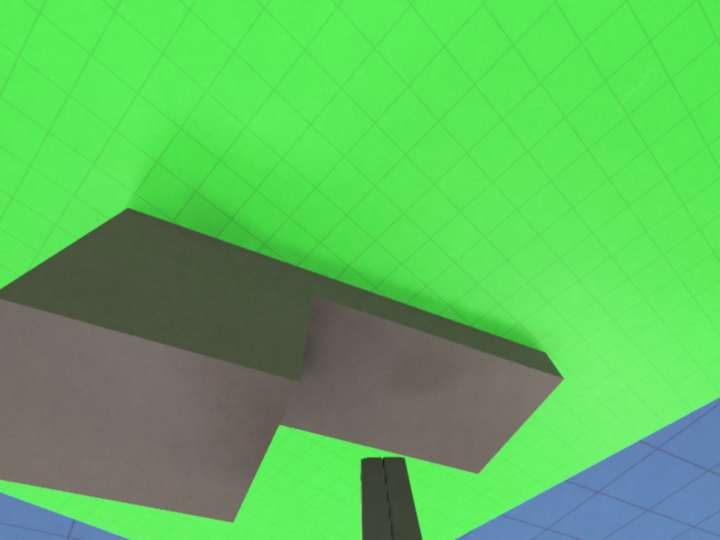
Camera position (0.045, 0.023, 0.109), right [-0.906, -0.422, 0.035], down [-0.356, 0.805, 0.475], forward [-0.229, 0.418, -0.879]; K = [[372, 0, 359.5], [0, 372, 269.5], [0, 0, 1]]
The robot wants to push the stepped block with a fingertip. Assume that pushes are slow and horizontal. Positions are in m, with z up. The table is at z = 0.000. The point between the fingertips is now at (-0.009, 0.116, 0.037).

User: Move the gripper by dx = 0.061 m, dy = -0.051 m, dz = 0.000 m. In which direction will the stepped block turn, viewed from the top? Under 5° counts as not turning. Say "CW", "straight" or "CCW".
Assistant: CCW

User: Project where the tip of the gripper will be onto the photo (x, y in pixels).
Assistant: (232, 254)

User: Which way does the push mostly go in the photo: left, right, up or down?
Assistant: up

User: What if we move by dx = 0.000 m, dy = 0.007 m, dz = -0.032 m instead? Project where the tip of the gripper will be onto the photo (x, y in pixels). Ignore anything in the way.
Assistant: (367, 397)

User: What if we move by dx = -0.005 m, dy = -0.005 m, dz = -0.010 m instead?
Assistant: (398, 430)

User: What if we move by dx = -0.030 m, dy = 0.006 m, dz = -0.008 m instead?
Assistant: (448, 473)

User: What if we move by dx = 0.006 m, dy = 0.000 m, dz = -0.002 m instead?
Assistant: (364, 453)

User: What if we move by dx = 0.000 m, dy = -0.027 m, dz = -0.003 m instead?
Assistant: (423, 398)

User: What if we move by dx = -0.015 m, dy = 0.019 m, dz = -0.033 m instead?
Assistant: (385, 425)
